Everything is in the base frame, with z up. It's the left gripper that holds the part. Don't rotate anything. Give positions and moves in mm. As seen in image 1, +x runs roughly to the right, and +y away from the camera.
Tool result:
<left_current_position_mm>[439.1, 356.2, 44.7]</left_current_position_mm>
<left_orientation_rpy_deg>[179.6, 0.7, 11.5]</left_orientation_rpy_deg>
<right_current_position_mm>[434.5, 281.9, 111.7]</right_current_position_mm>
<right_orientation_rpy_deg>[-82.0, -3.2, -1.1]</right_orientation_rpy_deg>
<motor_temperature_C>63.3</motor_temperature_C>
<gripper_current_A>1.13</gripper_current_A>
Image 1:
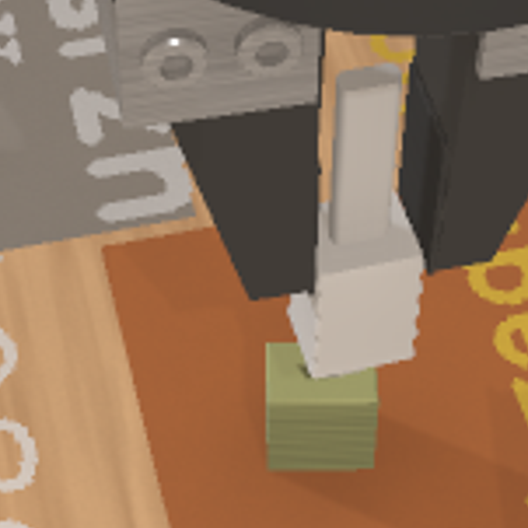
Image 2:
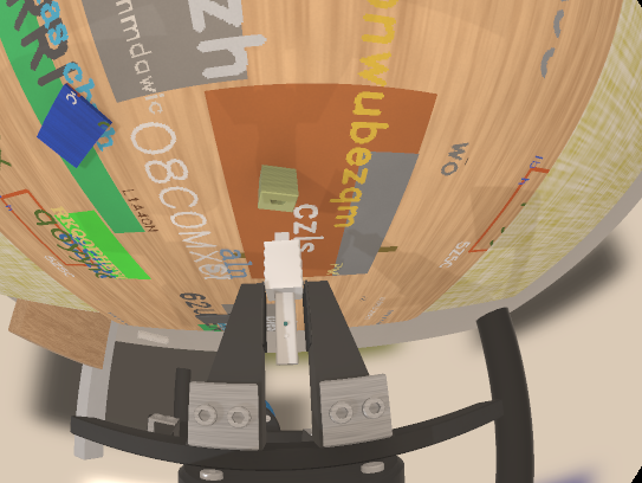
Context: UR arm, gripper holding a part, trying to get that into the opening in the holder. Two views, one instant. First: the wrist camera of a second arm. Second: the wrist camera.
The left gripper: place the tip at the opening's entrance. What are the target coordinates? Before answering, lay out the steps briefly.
Now at [439.1, 356.2, 44.7]
Move by [-2.5, 6.3, -8.6]
x: 439.1 - 2.5 = 436.6
y: 356.2 + 6.3 = 362.5
z: 44.7 - 8.6 = 36.1
So: [436.6, 362.5, 36.1]
